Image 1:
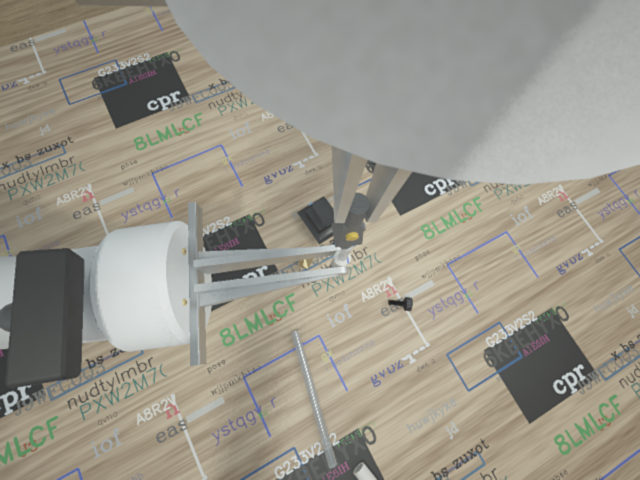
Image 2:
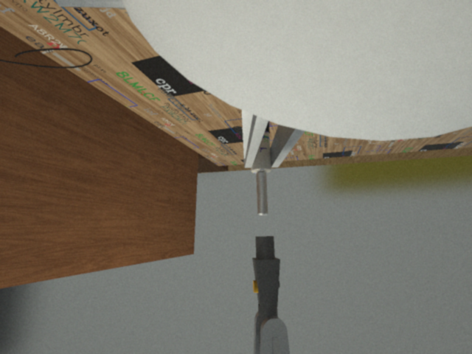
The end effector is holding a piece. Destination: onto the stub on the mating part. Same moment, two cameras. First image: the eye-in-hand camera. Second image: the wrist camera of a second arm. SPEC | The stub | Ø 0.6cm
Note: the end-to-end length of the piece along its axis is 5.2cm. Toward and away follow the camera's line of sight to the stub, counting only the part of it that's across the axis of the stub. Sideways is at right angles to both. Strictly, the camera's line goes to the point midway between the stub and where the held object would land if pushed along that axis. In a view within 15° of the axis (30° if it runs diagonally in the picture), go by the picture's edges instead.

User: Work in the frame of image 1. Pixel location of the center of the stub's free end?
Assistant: [348, 246]
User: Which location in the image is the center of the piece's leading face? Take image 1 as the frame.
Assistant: [344, 241]
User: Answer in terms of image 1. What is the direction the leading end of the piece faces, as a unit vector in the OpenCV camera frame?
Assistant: [-0.03, 0.30, 0.95]
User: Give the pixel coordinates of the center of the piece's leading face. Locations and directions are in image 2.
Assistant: [264, 236]
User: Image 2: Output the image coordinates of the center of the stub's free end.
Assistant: [262, 215]
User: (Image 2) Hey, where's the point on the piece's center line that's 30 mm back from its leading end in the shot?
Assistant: [267, 294]
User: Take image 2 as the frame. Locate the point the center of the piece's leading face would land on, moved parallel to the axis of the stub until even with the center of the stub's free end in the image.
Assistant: [263, 214]
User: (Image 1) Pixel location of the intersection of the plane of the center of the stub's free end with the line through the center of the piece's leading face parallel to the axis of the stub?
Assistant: [342, 246]
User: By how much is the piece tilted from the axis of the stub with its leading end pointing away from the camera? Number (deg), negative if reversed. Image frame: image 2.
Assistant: +2
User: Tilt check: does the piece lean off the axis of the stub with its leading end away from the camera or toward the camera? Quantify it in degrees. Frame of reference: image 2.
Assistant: Away, 2°
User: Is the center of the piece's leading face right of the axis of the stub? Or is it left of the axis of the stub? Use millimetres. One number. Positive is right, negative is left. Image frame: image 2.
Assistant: +0.6
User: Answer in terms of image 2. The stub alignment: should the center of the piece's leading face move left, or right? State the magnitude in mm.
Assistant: Left, 0.6 mm
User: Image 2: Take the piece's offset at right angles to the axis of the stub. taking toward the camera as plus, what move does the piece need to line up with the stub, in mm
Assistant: -3.6 mm
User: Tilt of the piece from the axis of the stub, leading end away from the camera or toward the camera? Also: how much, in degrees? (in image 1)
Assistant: Away, 1°
